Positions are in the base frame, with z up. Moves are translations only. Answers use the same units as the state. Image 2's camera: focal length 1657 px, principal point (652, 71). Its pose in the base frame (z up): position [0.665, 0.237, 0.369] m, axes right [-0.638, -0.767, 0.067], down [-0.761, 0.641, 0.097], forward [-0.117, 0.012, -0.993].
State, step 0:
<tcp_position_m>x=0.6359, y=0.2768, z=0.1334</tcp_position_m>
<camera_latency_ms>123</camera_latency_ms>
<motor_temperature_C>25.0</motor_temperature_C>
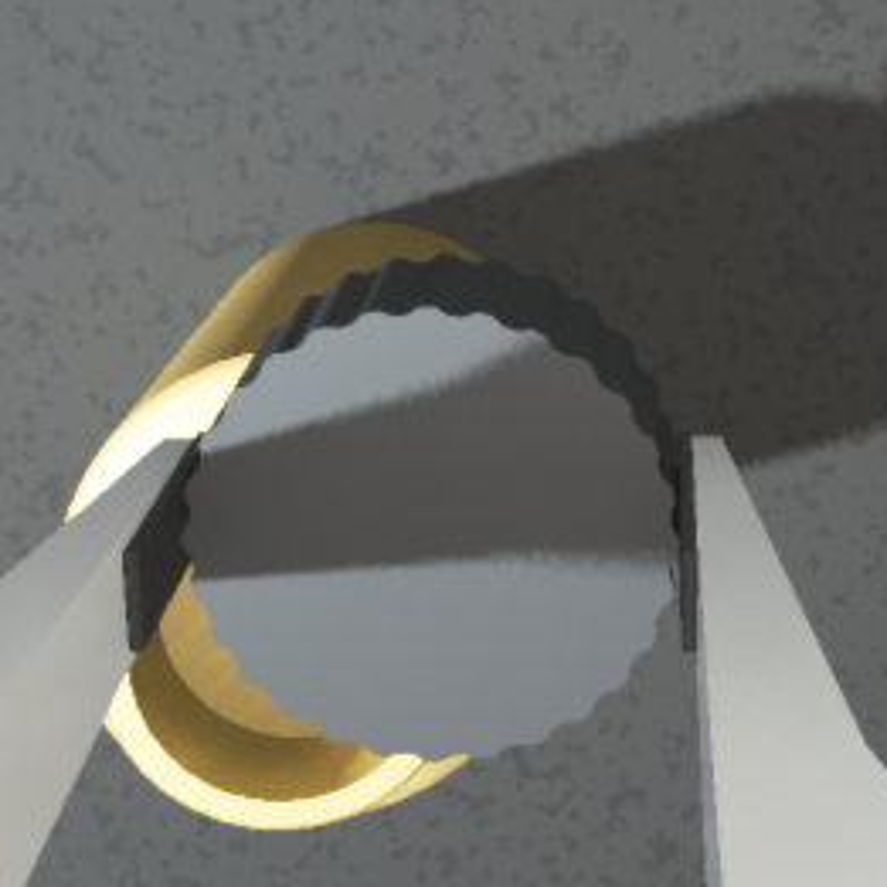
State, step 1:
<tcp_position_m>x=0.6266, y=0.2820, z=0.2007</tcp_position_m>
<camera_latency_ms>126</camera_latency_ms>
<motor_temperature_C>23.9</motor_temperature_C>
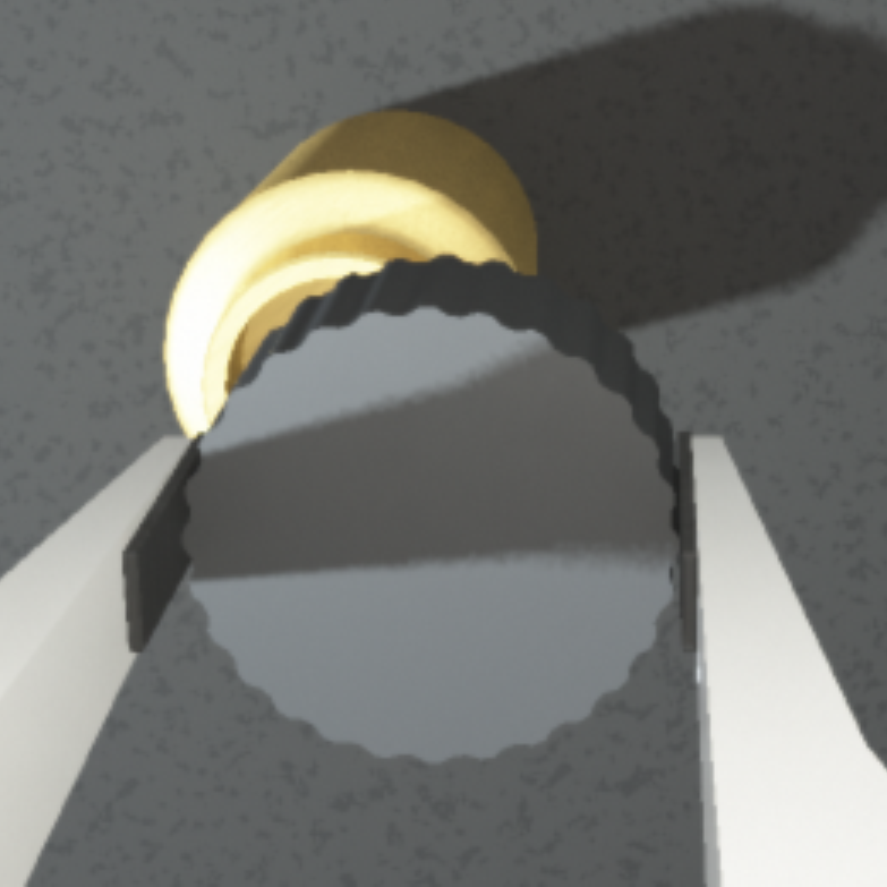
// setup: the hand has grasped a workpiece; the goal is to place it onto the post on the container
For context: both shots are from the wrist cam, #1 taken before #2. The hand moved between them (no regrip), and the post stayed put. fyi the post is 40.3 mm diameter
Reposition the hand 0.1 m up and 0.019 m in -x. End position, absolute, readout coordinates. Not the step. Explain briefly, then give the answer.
Now at x=0.6266, y=0.2820, z=0.2007
Move by x=-0.0190, y=0.0000, z=0.1000
x: 0.6266 - 0.0190 = 0.6076
y: 0.2820 + 0.0000 = 0.2820
z: 0.2007 + 0.1000 = 0.3007
Final answer: x=0.6076, y=0.2820, z=0.3007
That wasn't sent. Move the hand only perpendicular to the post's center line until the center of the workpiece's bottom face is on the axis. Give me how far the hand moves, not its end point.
x=0.0045, y=0.0230, z=0.0000
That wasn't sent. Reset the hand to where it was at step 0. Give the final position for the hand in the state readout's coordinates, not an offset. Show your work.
Now at x=0.6266, y=0.2820, z=0.2007
Move by x=0.0093, y=-0.0052, z=-0.0673
x: 0.6266 + 0.0093 = 0.6359
y: 0.2820 - 0.0052 = 0.2768
z: 0.2007 - 0.0673 = 0.1334
Final answer: x=0.6359, y=0.2768, z=0.1334
